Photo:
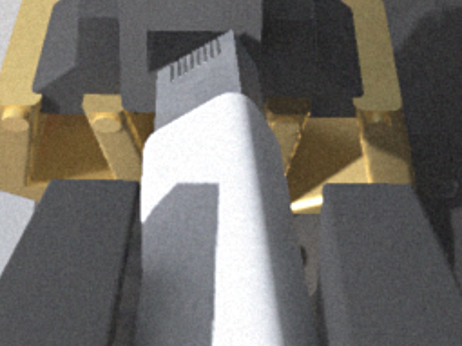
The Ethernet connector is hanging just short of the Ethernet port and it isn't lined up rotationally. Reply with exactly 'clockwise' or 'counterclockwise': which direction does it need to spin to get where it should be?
clockwise

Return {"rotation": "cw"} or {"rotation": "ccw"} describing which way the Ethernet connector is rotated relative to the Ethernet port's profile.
{"rotation": "ccw"}

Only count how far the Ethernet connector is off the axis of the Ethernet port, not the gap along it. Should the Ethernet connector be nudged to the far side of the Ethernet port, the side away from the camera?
No

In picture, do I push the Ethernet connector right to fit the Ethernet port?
No

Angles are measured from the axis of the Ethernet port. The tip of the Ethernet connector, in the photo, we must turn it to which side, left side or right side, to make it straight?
right

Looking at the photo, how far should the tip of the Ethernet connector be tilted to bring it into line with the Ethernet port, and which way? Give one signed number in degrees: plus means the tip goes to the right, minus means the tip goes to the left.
5°

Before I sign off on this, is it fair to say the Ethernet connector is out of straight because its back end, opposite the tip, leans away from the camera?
No

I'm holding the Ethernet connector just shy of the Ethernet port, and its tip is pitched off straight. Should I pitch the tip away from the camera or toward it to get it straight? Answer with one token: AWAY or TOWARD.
TOWARD
